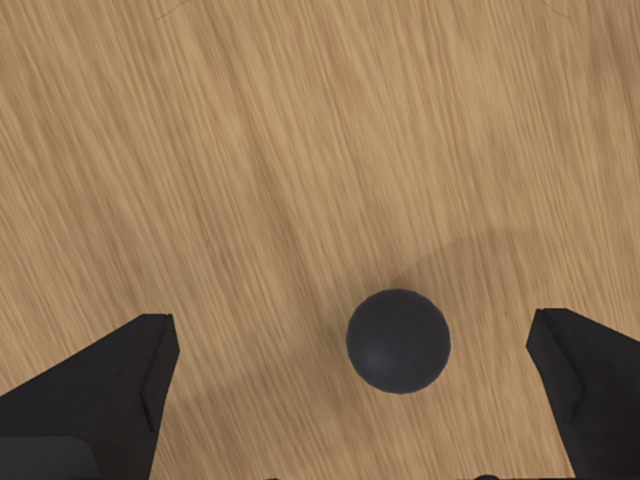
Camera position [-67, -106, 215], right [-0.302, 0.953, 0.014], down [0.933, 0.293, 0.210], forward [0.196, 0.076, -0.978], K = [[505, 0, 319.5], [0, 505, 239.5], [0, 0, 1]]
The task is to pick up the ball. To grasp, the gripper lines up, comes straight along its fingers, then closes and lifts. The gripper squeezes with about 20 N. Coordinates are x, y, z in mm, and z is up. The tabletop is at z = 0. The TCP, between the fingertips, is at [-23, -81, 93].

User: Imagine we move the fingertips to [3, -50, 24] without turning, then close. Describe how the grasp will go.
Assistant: It's held firmly, and lifts cleanly.
